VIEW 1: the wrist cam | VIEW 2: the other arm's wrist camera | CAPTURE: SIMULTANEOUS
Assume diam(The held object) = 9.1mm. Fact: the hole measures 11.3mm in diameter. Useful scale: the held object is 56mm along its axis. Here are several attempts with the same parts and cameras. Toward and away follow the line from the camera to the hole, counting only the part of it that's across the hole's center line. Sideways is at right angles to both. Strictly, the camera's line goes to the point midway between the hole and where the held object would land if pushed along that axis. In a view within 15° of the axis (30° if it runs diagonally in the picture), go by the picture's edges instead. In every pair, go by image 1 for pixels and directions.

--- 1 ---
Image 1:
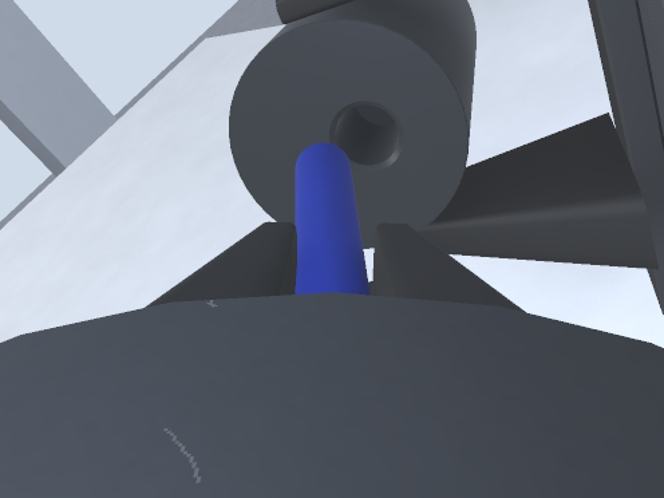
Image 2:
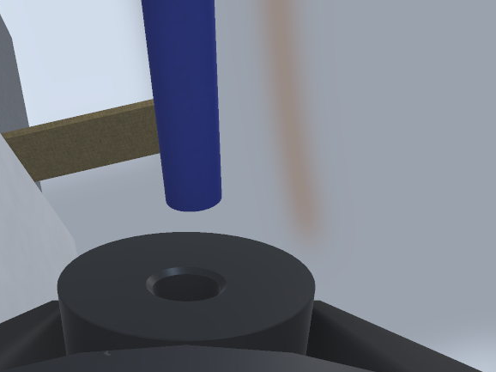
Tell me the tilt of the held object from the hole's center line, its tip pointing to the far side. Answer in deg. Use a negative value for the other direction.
+4.8

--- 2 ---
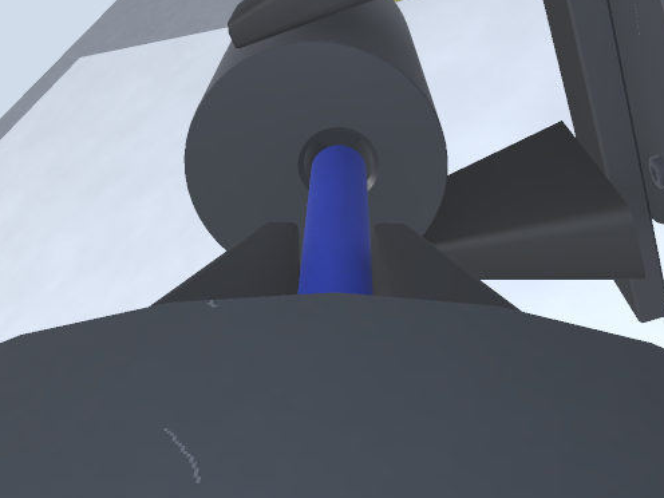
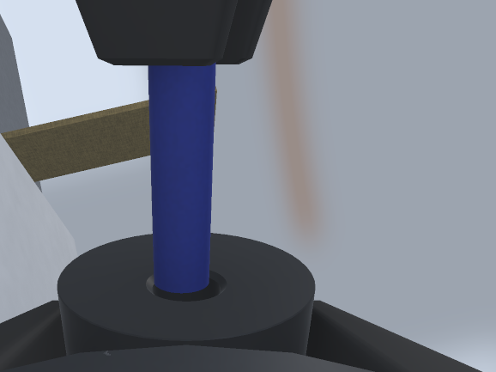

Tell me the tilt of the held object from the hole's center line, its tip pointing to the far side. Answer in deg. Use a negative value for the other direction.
+0.2

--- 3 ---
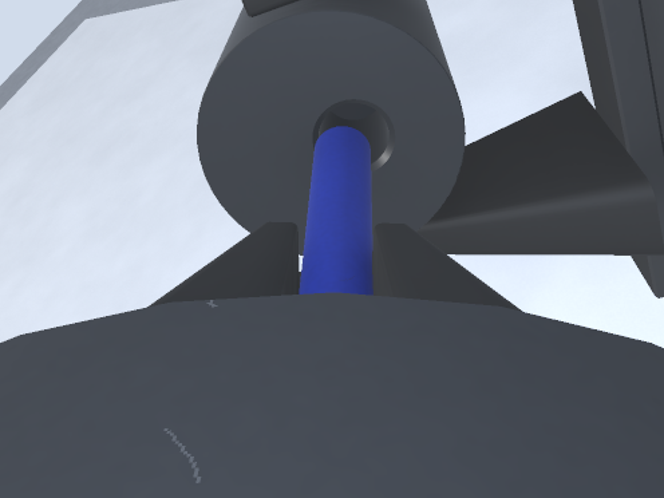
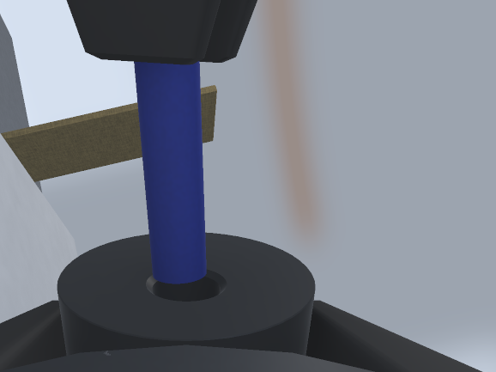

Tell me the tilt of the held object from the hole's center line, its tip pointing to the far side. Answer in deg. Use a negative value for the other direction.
-3.4
